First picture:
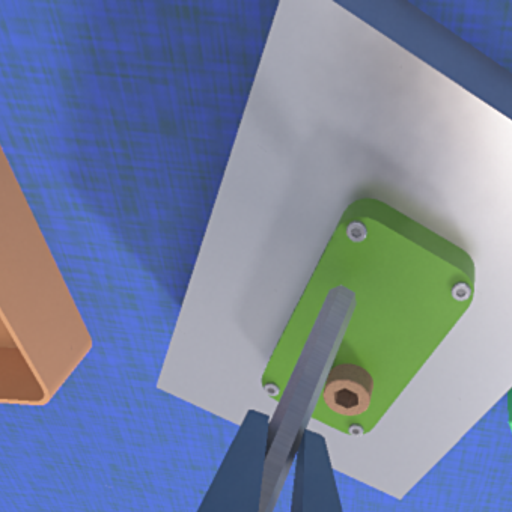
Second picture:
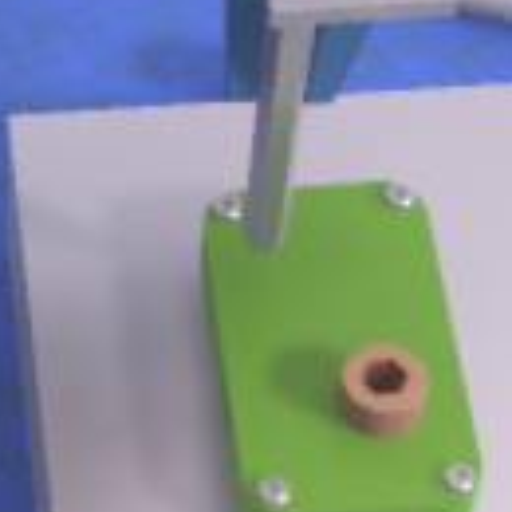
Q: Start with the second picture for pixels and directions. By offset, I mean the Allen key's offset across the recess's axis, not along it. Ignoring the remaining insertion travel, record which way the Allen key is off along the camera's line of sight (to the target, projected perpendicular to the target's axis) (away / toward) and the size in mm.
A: Away, 32.0 mm

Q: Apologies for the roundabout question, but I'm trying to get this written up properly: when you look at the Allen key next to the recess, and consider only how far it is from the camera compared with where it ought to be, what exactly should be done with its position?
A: Move it closer to the camera

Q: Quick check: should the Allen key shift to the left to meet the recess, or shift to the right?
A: It should shift to the right.

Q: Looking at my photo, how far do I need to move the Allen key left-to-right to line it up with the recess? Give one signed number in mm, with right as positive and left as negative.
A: +27.7 mm

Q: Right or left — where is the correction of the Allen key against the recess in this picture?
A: Right

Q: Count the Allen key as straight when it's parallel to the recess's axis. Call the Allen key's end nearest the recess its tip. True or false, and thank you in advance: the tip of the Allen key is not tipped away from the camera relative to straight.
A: False

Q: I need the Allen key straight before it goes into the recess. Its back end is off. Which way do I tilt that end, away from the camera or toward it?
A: Away from the camera.

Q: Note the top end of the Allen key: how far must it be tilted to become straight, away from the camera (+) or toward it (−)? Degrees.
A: 10°
